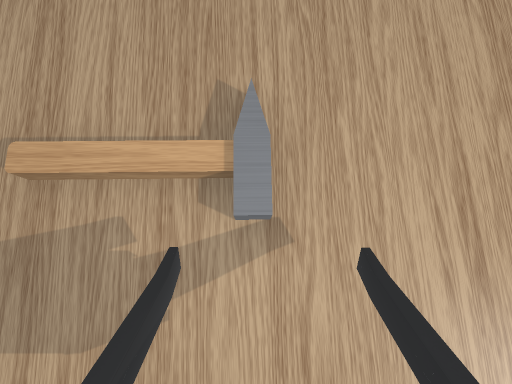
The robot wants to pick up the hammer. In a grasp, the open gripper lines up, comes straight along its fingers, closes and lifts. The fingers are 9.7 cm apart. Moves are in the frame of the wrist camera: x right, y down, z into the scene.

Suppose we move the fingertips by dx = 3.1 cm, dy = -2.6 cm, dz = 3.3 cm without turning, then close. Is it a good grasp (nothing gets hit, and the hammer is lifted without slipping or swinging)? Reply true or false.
false
